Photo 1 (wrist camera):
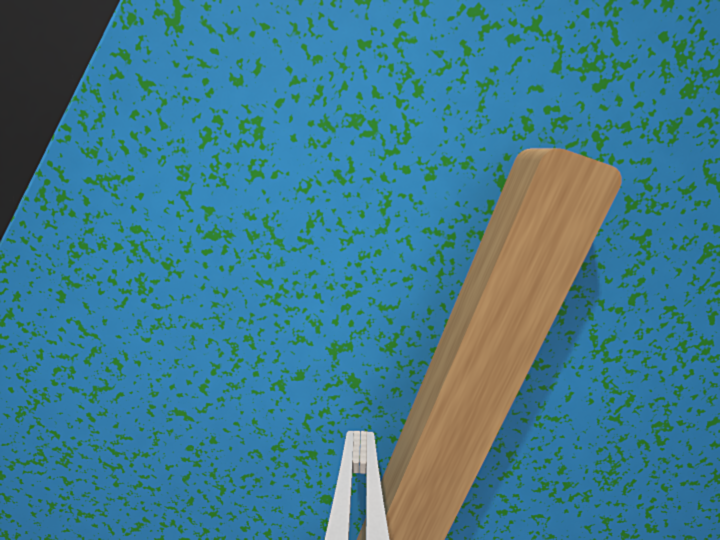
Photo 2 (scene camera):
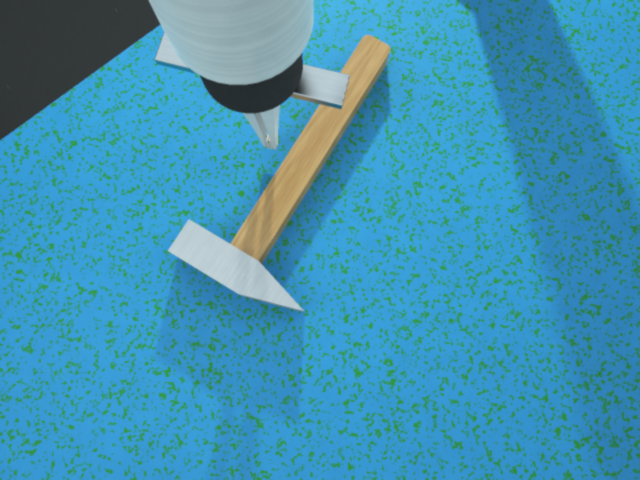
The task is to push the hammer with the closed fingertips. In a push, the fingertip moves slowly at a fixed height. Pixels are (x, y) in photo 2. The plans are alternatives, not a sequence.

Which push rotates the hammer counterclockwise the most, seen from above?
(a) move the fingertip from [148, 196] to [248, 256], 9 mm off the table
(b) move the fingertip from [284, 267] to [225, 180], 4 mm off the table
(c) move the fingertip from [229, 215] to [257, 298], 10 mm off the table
(b)

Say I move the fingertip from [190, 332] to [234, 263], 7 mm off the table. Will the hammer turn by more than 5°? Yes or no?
No

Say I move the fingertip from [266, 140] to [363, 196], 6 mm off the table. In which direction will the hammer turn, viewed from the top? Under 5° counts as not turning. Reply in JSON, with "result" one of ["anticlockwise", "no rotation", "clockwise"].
{"result": "clockwise"}

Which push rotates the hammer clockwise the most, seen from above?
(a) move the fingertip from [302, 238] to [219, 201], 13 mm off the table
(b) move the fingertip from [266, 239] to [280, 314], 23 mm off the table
(b)

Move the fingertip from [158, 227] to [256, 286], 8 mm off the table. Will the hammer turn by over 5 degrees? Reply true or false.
true

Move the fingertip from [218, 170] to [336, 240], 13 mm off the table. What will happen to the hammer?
It slides, and turns clockwise by about 50° (seen from above).
